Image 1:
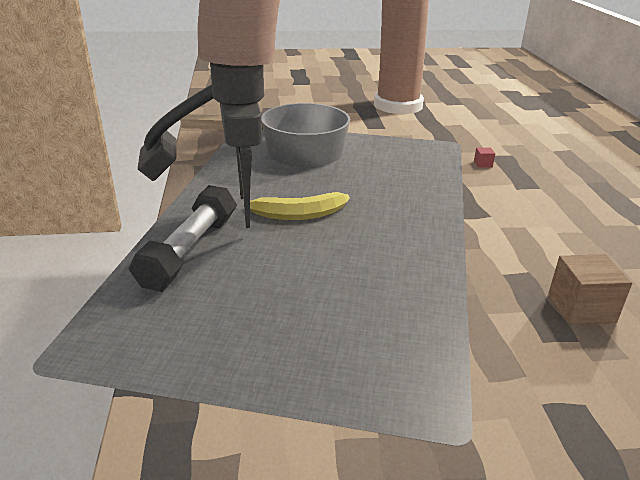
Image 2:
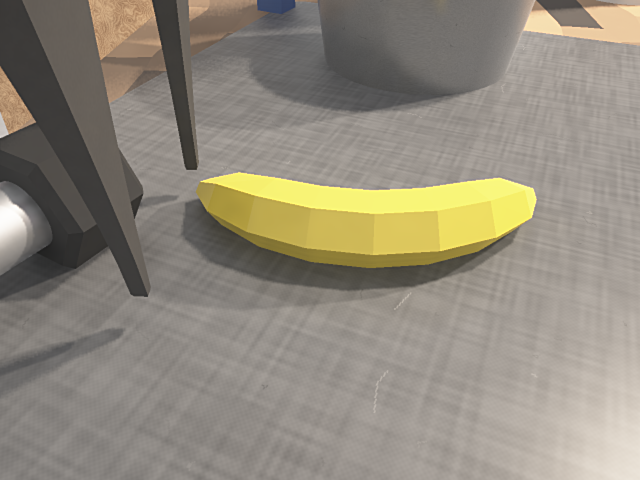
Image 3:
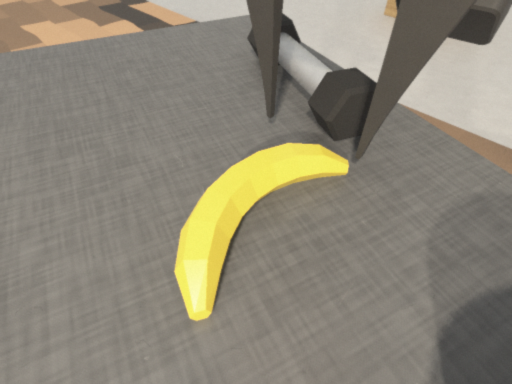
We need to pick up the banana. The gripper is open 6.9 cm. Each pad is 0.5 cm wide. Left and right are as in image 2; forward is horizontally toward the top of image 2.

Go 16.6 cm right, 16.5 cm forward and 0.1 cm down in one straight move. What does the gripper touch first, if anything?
The banana
